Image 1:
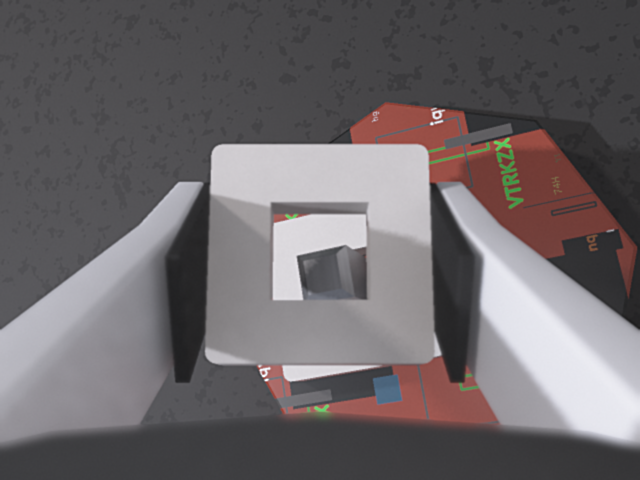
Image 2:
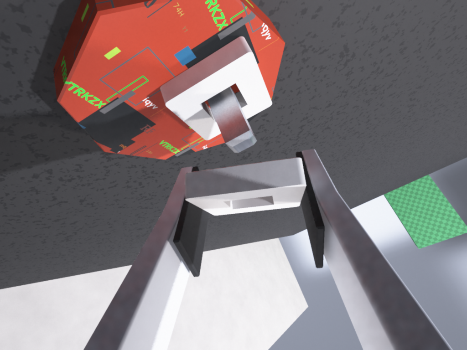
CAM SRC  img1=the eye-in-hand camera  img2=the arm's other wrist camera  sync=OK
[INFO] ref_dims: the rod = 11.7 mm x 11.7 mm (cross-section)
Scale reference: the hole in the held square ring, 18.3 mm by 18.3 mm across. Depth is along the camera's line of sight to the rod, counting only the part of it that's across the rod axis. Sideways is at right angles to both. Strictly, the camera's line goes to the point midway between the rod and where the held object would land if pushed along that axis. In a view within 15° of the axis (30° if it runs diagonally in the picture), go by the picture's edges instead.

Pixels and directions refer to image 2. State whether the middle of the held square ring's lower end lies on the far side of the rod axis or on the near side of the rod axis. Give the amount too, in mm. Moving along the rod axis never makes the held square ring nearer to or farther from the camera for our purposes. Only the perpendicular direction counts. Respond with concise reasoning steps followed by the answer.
Image 2: leading end at (248, 180), rod at (243, 145)
Image 1: leading end at (319, 259), rod at (322, 274)
Let g be the gap along the axis, d the offset away from image 2's camera, and s the offset to the right in image 2
s ≈ -4.1 mm
In image 2 it looks 14.1 mm out along the axis: 0.89 g + 0.45 d + 0.01 s = 14.1
In image 1 it looks -2.4 mm across the axis (down is positive): -0.9 d + 0.44 s = -2.4
Solving: g = 15.6 mm, d = 0.7 mm
Answer: 0.7 mm to the far side
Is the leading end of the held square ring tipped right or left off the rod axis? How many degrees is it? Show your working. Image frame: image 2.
Leading end at (248, 180)
10 mm back along its center line: (250, 204)
If it were straight, that would be at (257, 202)
The difference has a component of 7.2 px left
At about 2.49 px/mm, that's 7.2 / 2.49 = 2.9 mm
Its rear end leans asin(2.9 / 10) = 17° that way, so its leading end points right
Answer: 17 degrees right
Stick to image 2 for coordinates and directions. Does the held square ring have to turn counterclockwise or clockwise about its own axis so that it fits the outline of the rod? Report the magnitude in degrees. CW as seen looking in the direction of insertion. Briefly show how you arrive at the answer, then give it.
Across its leading end, its midline runs from (201, 187) to (298, 174)
Matched to the rod, that would run from (203, 188) to (298, 172)
So it's rolled about 9° clockwise
Answer: 9 degrees counterclockwise
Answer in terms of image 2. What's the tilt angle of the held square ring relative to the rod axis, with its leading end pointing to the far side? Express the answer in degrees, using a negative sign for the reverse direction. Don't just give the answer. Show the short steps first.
Leading end at (248, 180)
10 mm back along its center line: (250, 204)
If it were straight, that would be at (257, 202)
The difference has a component of 0.1 px to the far side
At about 0.6 px/mm, that's 0.1 / 0.6 = 0.2 mm
Its rear end leans asin(0.2 / 10) = 1° that way, so its leading end points to the near side
Answer: -1
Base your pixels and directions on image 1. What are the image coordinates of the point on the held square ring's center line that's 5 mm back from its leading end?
(319, 254)
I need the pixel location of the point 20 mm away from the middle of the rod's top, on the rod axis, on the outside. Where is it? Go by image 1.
(292, 261)
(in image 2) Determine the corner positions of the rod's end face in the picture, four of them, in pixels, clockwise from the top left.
(232, 146), (248, 138), (253, 144), (238, 152)
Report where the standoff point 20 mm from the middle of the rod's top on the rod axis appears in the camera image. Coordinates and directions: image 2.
(261, 186)
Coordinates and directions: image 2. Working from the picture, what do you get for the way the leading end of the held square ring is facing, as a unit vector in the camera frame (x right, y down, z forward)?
[-0.08, -0.95, 0.31]
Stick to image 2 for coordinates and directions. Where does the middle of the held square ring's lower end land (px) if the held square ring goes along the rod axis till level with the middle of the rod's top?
(235, 150)
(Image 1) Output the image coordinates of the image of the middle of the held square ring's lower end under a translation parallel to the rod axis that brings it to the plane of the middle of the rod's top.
(340, 270)
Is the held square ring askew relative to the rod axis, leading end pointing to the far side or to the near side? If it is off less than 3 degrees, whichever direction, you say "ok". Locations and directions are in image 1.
Far side
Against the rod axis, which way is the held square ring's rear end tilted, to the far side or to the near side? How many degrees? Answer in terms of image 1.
14 degrees to the near side
